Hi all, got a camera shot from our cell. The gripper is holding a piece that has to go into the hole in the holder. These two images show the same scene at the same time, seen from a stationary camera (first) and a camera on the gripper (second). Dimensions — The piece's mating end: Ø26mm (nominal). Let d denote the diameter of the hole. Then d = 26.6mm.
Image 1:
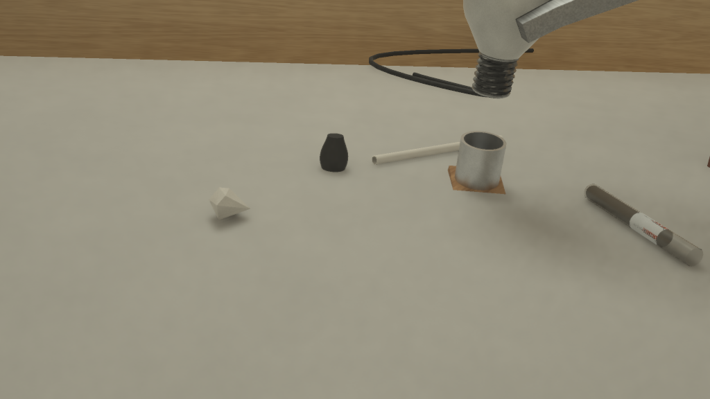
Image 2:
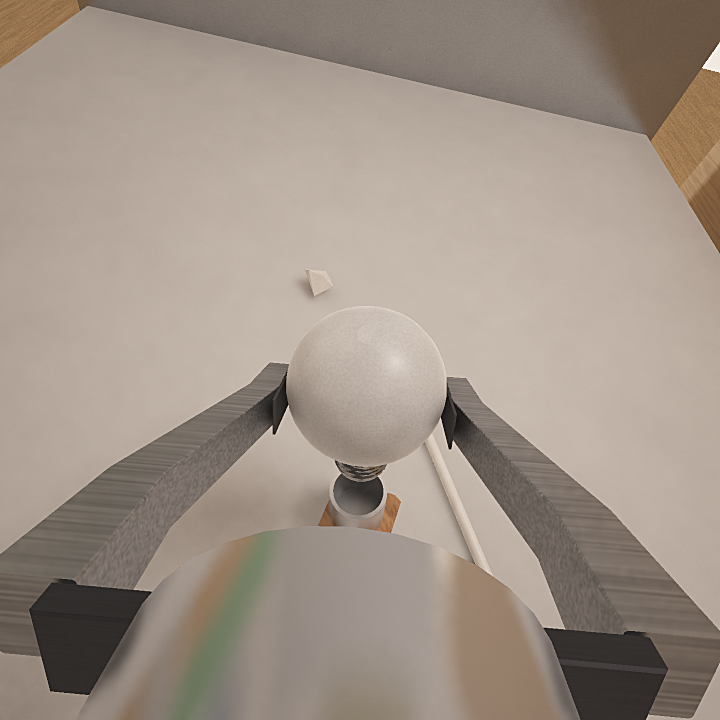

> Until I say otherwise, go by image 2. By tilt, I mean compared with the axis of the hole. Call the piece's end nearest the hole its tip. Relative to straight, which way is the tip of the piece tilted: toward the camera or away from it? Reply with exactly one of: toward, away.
away

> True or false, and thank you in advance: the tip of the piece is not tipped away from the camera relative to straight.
False

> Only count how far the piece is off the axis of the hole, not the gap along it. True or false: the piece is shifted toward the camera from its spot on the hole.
False
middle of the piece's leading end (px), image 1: (490, 91)
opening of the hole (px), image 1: (483, 140)
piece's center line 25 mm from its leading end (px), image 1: (498, 54)
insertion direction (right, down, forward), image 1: [-0.08, 0.86, 0.50]
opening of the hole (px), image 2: (358, 490)
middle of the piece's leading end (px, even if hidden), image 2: (361, 456)
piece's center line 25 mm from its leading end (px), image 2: (362, 431)
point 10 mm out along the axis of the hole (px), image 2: (359, 482)
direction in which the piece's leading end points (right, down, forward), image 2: [-0.03, 0.60, 0.80]
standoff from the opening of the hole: 35 mm
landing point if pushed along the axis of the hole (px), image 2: (358, 488)
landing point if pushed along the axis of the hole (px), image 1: (482, 140)
